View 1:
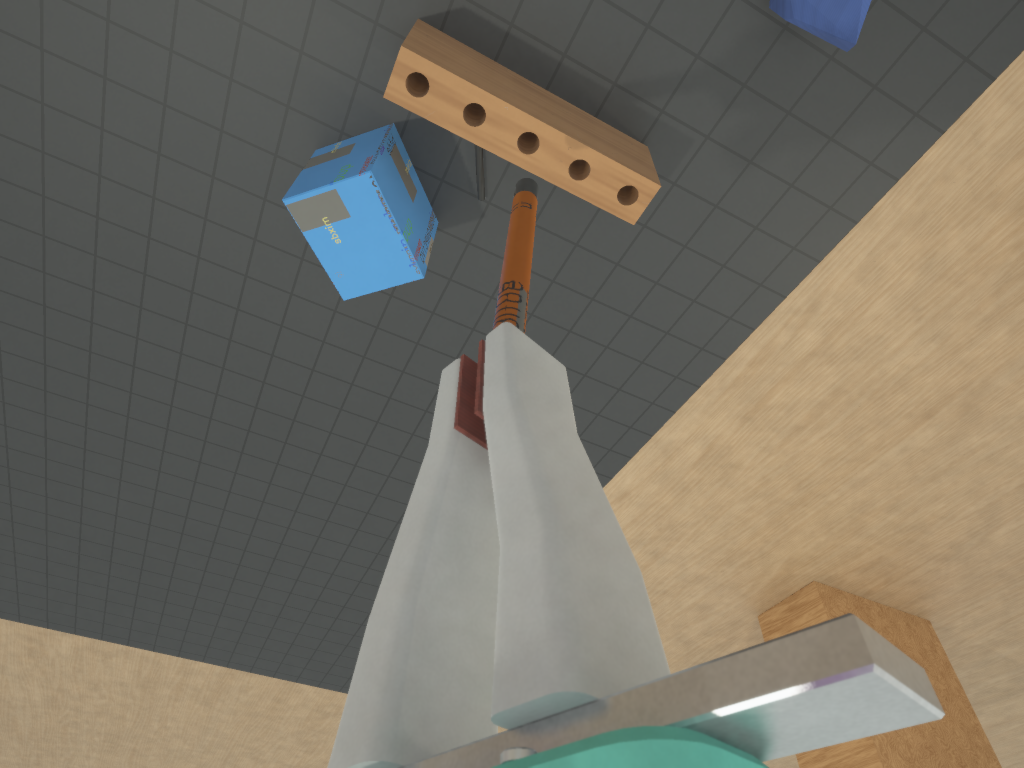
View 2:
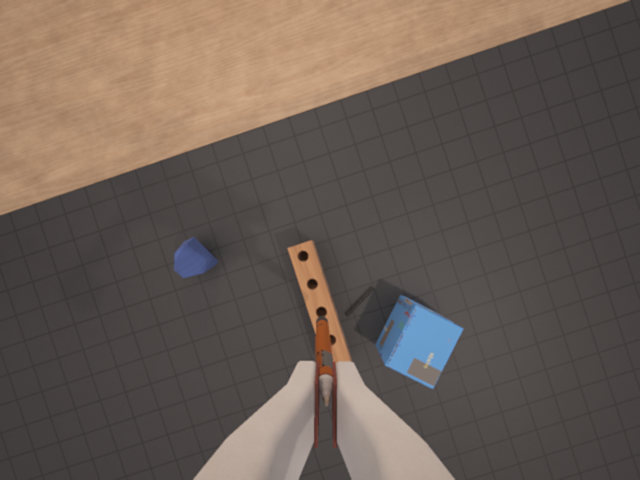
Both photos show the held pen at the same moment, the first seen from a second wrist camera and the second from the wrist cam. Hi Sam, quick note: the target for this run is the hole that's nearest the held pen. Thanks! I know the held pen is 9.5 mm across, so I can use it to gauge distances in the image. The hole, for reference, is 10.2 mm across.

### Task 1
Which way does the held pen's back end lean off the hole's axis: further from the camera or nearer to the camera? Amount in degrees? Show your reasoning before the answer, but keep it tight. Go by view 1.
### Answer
Leading end at (526, 188)
50 mm back along its center line: (518, 250)
If it were straight, that would be at (525, 251)
The difference has a component of 0.0 px nearer to the camera
At about 2.59 px/mm, that's 0.0 / 2.59 = 0.0 mm
Its back end leans asin(0.0 / 50) = 0° that way
Answer: 0 degrees
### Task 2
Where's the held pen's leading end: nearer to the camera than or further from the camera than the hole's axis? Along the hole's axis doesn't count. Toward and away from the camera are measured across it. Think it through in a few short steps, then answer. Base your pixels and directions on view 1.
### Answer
Leading end at (526, 188), hole at (528, 143)
Gap along the axis ≈ 43.3 mm
Pushed straight in, it lands at (528, 146)
Its miss has a component of 3.6 px further from the camera
Scale that way ≈ 2.21 px/mm
Offset = 3.6 / 2.21 = 1.6 mm
Answer: Further
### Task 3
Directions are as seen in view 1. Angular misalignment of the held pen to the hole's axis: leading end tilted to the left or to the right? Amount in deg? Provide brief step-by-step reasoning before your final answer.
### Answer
Leading end at (526, 188)
50 mm back along its center line: (518, 250)
If it were straight, that would be at (525, 251)
The difference has a component of 6.1 px to the left
At about 2.91 px/mm, that's 6.1 / 2.91 = 2.1 mm
Its back end leans asin(2.1 / 50) = 2° that way, so its leading end points to the right
Answer: 2 degrees right
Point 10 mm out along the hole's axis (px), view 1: (528, 151)
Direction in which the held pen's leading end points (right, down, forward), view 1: [0.07, -0.67, 0.74]
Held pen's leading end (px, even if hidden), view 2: (322, 321)
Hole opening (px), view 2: (321, 312)
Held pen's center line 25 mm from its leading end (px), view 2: (322, 331)
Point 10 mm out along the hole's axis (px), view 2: (321, 314)
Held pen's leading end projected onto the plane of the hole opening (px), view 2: (322, 310)
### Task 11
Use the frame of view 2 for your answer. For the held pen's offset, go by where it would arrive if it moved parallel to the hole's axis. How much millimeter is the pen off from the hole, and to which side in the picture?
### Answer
1.1 mm to the right
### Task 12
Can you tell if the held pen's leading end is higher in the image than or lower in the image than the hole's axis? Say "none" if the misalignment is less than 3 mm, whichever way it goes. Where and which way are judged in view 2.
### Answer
none
